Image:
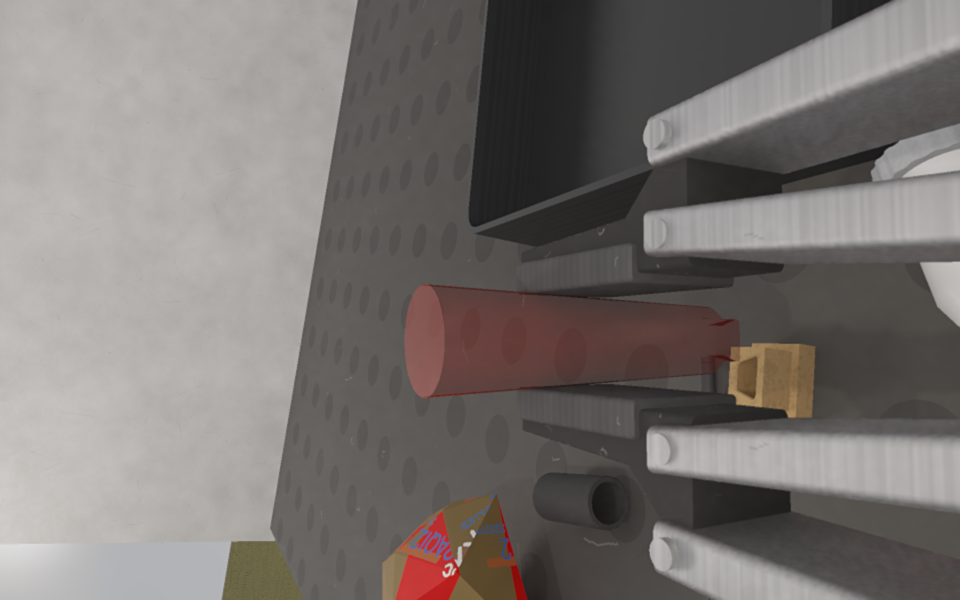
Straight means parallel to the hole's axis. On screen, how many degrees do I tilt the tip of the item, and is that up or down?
7°, down
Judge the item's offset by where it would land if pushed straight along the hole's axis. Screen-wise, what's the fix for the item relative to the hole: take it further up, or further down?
Take it further down on the screen.
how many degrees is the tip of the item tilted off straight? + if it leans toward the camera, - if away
-2°
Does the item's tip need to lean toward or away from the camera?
It needs to lean toward the camera.
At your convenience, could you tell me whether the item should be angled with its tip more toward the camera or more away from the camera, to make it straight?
Toward
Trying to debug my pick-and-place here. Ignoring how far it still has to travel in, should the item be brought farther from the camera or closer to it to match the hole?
Farther
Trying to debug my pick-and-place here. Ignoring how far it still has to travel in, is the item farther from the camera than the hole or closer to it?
Closer
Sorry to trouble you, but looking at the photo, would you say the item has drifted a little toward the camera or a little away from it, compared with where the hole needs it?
toward
